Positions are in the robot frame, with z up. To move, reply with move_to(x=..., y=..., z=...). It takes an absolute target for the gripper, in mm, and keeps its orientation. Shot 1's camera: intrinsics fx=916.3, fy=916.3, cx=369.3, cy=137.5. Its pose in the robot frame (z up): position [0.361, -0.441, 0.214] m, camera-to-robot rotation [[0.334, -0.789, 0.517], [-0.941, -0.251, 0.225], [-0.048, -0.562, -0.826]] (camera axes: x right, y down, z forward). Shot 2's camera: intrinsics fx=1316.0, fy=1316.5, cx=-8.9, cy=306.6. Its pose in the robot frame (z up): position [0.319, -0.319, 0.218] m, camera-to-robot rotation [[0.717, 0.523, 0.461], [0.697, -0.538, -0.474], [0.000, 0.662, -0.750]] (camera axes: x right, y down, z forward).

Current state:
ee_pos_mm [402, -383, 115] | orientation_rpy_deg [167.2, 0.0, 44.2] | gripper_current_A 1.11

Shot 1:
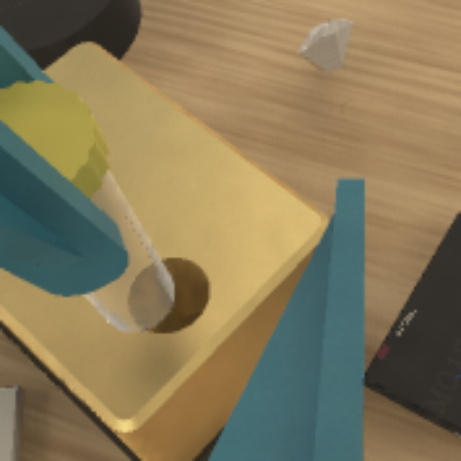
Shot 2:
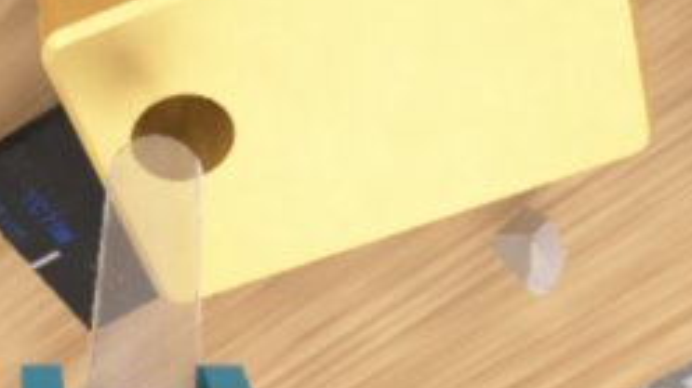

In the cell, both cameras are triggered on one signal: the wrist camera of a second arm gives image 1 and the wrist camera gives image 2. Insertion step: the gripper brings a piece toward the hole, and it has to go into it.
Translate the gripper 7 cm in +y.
move_to(x=402, y=-313, z=115)
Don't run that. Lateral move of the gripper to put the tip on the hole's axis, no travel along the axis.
move_to(x=409, y=-382, z=115)
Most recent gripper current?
1.11 A
